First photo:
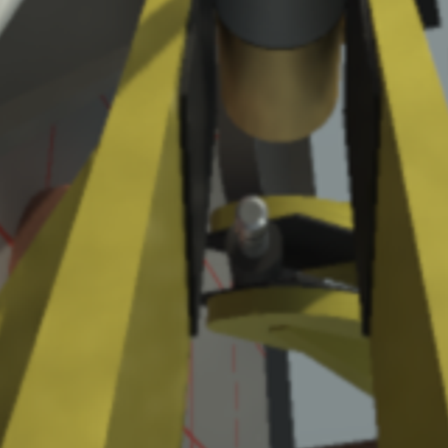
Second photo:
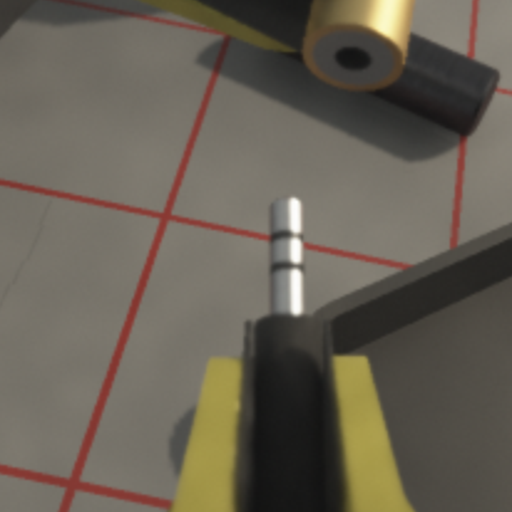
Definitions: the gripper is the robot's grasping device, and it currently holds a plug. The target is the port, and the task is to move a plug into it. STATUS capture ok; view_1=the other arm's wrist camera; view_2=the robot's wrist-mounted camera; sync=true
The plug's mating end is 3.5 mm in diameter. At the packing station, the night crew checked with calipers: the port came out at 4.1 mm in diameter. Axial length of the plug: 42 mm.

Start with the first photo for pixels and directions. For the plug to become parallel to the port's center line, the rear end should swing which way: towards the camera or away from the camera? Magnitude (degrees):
11.1 degrees towards
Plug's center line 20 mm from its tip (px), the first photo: (254, 254)
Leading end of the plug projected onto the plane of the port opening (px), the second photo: (314, 70)
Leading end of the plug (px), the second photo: (286, 202)
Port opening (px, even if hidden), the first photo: (280, 88)
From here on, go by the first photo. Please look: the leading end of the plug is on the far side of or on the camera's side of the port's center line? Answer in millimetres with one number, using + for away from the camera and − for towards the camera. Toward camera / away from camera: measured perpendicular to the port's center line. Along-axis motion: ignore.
-4.1
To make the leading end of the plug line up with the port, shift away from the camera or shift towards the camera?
Away
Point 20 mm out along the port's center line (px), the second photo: (322, 214)
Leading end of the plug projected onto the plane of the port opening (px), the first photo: (247, 127)
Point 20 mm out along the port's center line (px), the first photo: (280, 185)
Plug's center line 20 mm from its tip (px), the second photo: (288, 382)
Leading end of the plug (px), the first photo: (251, 212)
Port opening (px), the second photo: (353, 58)
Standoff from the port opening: 17.6 mm
